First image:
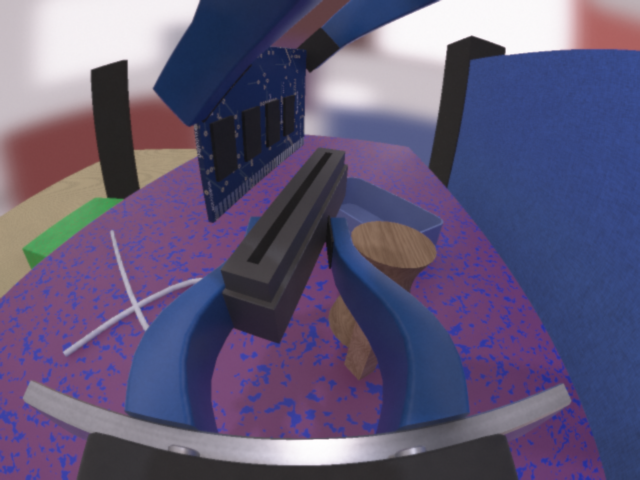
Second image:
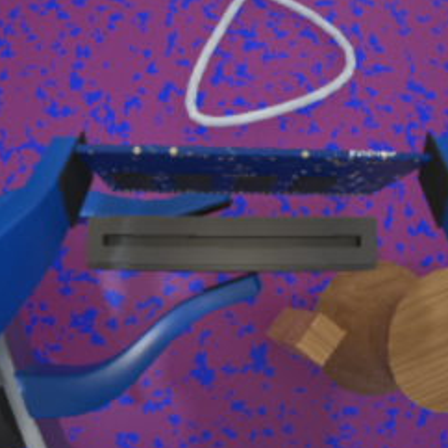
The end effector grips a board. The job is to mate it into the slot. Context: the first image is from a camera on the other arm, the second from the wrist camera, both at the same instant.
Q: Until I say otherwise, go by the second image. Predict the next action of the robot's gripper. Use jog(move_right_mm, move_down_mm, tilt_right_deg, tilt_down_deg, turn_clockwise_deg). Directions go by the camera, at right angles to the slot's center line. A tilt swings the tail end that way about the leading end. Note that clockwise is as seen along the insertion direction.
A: jog(-3.0, 13.1, -4, 0, 0)

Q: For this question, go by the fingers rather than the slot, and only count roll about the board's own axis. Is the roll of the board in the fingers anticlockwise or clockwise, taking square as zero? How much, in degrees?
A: 0.0°
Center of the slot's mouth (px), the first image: (301, 190)
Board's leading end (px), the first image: (269, 171)
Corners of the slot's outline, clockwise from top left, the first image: (325, 152), (332, 153), (258, 264), (246, 261)
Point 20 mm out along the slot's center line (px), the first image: (301, 132)
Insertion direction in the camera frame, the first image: [-0.01, 0.76, 0.65]
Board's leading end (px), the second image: (243, 191)
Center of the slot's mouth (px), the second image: (231, 241)
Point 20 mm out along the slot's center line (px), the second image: (229, 234)
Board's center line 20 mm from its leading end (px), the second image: (249, 176)
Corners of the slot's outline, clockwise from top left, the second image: (102, 234), (360, 235), (361, 246), (102, 245)
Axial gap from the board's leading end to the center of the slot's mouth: 3.6 mm
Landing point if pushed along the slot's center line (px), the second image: (242, 193)
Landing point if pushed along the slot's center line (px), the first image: (269, 181)
